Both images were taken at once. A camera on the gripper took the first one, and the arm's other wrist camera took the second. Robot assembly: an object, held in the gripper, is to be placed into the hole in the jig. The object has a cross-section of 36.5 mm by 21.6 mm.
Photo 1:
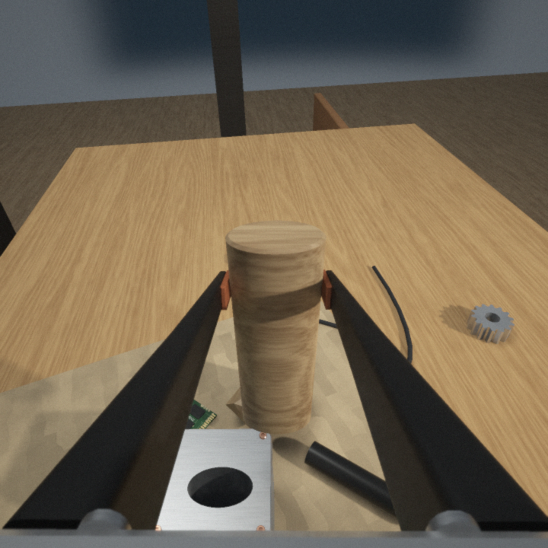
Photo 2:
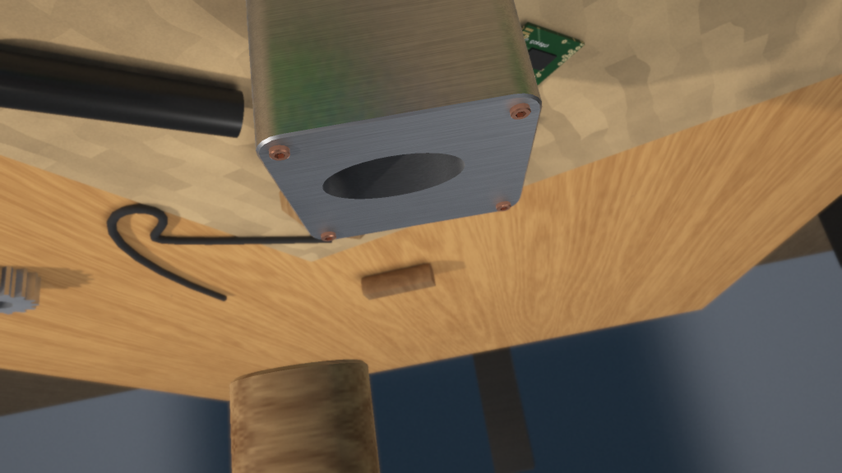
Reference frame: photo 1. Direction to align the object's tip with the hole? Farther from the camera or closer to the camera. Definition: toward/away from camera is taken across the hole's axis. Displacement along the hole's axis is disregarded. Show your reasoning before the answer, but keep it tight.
Photo 1: tip at [276, 416], hole at [220, 486]
Photo 2: tip at [299, 370], hole at [394, 177]
Let g be the gap along the axis, d the offset away from photo 1's camera, and s the offset to the right in photo 1
s ≈ 35.9 mm
In photo 1 it looks 23.2 mm out along the axis: 0.42 g + 0.89 d - 0.15 s = 23.2
In photo 2 it looks 46.2 mm out along the axis: 0.89 g + 0.45 d + 0.09 s = 46.2
Solving: g = 42.1 mm, d = 12.3 mm
Answer: closer
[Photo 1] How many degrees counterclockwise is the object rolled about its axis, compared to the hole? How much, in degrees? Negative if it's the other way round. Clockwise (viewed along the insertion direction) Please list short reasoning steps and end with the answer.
Across its tip, its midline runs from [245, 416] to [307, 416]
Matched to the hole, that would run from [245, 416] to [307, 416]
So it's rolled about 0°
Answer: 0
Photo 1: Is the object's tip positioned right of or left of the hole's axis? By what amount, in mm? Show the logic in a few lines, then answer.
Tip at [276, 416], hole at [220, 486]
Gap along the axis ≈ 42.4 mm
Pushed straight in, it lands at [278, 456]
Its miss has a component of 61.3 px right
Scale that way ≈ 1.71 px/mm
Offset = 61.3 / 1.71 = 35.8 mm
Answer: 35.8 mm right
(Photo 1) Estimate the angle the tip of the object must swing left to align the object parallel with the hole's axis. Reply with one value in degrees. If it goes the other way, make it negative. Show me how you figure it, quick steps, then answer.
Tip at [276, 416]
50 mm back along its center line: [276, 355]
If it were straight, that would be at [274, 355]
The difference has a component of 1.5 px right
At about 2.15 px/mm, that's 1.5 / 2.15 = 0.7 mm
Its back end leans asin(0.7 / 50) = 1° that way, so its tip points left
Answer: -1
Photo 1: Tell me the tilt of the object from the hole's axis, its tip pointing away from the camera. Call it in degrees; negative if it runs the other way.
0
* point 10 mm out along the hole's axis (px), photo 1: [218, 478]
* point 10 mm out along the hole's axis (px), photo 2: [399, 211]
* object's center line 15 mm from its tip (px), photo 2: [303, 429]
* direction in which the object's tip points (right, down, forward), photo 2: [-0.14, -0.92, 0.36]
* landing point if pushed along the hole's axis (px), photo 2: [286, 223]
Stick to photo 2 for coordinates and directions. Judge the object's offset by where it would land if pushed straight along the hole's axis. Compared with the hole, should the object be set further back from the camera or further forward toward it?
Further forward
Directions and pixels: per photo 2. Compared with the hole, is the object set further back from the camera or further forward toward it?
Further back
